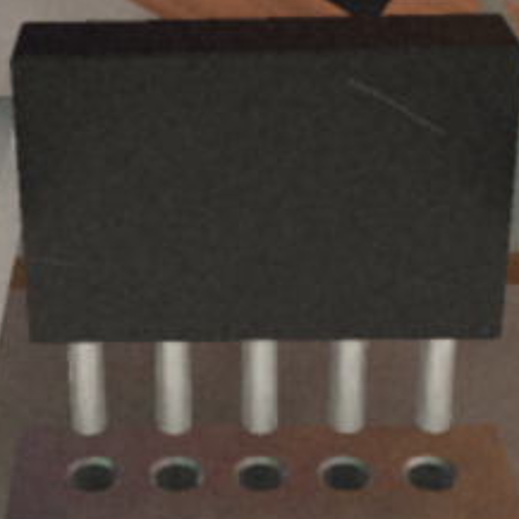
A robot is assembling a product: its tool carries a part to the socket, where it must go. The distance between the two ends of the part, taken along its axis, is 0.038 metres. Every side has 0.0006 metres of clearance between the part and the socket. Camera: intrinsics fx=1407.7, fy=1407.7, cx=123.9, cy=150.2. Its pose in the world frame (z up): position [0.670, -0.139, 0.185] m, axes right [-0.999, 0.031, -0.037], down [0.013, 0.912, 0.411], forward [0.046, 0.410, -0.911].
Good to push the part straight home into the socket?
Yes. It's lined up and straight, so slide it straight in.
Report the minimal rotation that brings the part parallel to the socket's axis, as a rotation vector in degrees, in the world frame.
[0, 0, 0]
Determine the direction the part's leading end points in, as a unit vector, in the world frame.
[0.00, 1.00, 0.01]
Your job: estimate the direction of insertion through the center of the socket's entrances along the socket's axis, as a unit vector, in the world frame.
[0.00, 1.00, 0.00]
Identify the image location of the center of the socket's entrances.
(260, 473)
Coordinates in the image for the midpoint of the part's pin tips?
(259, 423)
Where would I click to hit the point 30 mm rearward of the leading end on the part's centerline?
(261, 128)
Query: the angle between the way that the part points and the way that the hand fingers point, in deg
91 degrees
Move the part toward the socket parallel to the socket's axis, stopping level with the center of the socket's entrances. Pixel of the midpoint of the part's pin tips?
(259, 472)
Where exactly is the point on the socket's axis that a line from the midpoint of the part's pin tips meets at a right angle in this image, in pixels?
(261, 424)
